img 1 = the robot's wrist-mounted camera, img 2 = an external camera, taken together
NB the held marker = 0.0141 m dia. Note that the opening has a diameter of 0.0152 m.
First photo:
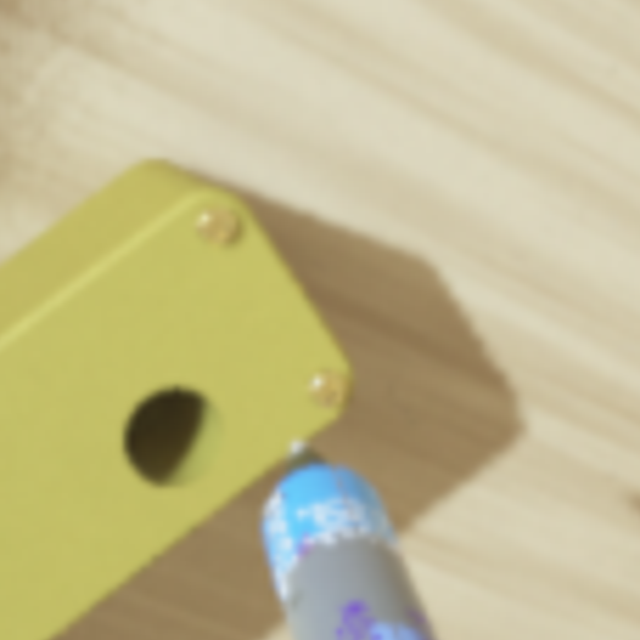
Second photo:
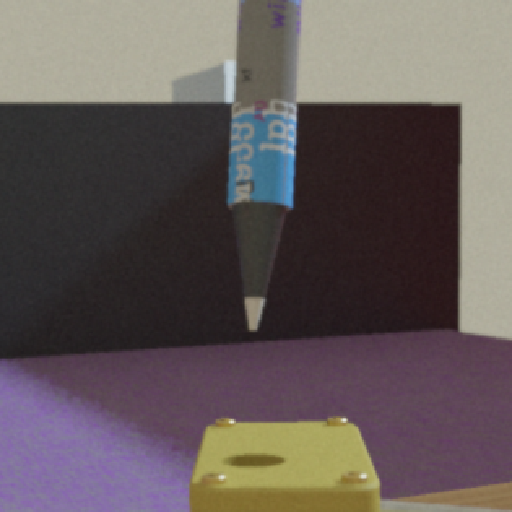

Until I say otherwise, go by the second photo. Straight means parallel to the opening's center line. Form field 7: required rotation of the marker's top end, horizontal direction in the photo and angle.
Left, 4°

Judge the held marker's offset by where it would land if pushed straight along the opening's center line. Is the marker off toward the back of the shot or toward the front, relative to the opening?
Toward the front

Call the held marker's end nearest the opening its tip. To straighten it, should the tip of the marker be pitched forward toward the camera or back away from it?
The tip should be pitched back away from the camera.
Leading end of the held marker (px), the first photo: (298, 446)
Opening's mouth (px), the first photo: (174, 437)
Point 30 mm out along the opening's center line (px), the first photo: (230, 498)
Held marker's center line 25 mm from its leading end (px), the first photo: (322, 516)
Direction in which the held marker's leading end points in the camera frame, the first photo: [-0.20, -0.29, 0.94]
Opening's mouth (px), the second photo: (253, 460)
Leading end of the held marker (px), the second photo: (252, 329)
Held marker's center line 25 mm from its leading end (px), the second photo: (258, 217)
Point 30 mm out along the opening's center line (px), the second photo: (250, 332)
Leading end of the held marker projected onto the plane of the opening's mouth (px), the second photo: (255, 470)
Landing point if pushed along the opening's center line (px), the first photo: (232, 387)

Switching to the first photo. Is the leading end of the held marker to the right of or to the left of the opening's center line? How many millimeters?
9.0 mm right

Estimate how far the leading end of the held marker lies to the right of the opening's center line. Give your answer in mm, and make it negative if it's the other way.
9.0
